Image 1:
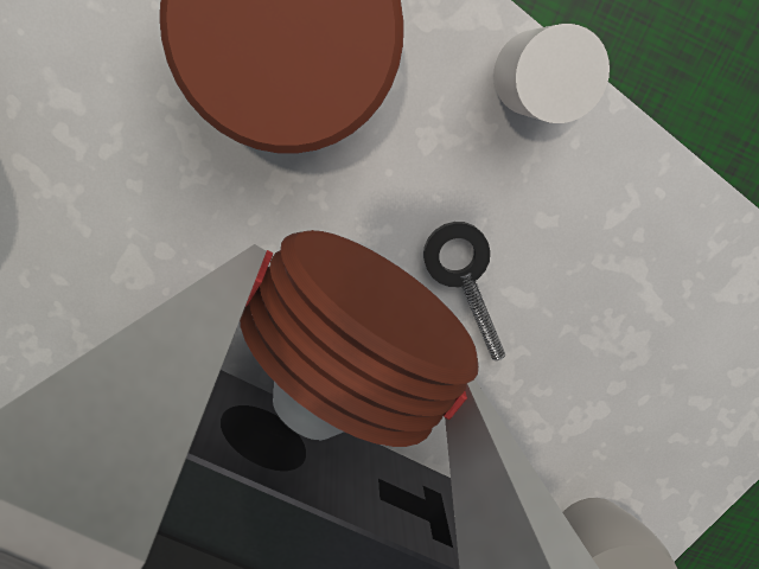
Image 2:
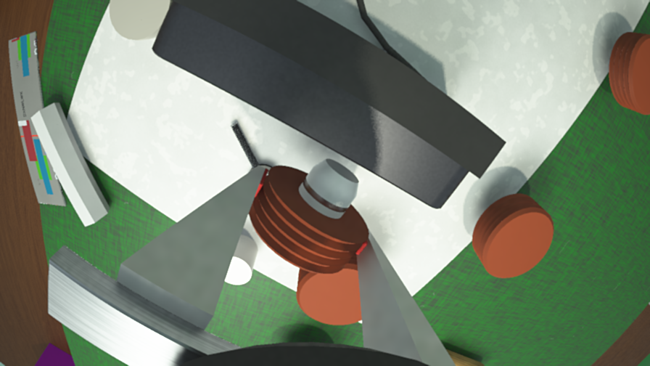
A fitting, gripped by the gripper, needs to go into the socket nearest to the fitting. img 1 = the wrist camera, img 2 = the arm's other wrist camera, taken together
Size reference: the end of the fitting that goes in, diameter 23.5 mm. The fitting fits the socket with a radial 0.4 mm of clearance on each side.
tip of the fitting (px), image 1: (303, 413)
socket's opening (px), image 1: (264, 436)
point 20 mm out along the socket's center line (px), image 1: (301, 375)
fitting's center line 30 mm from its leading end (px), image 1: (368, 323)
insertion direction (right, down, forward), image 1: [-0.50, 0.83, 0.25]
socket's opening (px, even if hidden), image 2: (366, 156)
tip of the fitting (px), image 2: (342, 170)
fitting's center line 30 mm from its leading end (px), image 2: (306, 220)
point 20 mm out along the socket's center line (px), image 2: (342, 191)
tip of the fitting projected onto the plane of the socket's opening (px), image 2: (355, 150)
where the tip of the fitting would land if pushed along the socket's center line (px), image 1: (283, 446)

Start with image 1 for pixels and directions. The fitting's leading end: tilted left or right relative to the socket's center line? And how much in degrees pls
left, 3 deg

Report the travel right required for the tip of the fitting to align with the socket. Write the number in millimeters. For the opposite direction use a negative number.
-5.6

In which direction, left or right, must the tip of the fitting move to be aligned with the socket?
left

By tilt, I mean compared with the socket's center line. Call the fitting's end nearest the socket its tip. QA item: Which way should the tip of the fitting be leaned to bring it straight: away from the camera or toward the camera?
The tip should be leaned 3° toward the camera.

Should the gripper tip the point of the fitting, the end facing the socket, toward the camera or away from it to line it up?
Toward the camera

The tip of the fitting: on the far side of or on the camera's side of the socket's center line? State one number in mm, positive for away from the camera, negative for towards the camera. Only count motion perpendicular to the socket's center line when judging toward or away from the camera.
0.8
